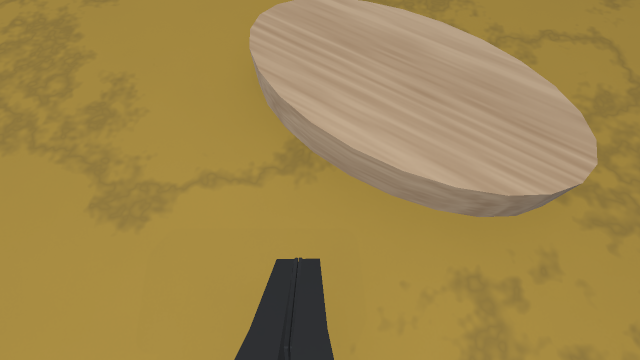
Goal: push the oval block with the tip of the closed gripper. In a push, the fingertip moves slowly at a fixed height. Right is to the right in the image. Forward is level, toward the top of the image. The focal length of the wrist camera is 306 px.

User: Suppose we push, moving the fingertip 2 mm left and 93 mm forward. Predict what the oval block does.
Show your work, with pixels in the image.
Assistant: The push goes from (299, 268) to (301, 46).
In the image, it goes mostly up.
The center of mass is at (397, 96). Projected to the push's height, it's at (399, 89).
The push's line passes left of the center of mass.
Pushing up, left of the center of mass, turns it clockwise.
Answer: It slides, and turns clockwise by about 25° (seen from above).

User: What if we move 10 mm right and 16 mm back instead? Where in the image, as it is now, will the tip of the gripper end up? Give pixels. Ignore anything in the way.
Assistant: (334, 327)

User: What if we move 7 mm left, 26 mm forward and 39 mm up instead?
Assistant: (256, 113)
